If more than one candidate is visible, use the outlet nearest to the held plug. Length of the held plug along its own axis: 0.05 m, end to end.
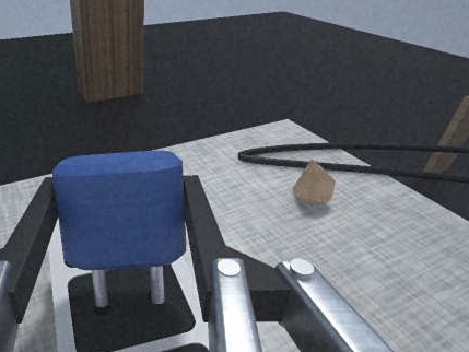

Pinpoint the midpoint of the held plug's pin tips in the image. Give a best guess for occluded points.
(130, 303)
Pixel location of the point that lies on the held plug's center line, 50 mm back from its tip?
(116, 158)
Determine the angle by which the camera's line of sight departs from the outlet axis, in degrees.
35 degrees
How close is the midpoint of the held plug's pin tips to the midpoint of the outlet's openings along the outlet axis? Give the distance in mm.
1.5 mm
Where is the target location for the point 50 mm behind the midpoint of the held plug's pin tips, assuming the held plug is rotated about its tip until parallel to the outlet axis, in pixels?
(128, 183)
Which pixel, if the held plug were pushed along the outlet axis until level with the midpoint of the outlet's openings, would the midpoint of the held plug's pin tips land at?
(130, 305)
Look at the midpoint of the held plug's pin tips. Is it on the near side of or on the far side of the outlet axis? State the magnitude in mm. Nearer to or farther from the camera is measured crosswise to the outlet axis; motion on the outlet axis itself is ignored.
Near side, 1.7 mm
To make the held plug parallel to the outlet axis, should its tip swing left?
Yes
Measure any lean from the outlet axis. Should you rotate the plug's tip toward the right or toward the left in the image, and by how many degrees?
Toward the left, 4°
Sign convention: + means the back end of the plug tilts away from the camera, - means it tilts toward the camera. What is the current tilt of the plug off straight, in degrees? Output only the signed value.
+21
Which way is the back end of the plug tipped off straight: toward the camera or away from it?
The back end is tipped away from the camera.
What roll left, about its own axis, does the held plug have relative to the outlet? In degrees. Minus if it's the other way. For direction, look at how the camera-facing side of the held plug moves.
16
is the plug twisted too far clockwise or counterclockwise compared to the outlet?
clockwise
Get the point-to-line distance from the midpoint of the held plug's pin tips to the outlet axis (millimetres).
1.8 mm
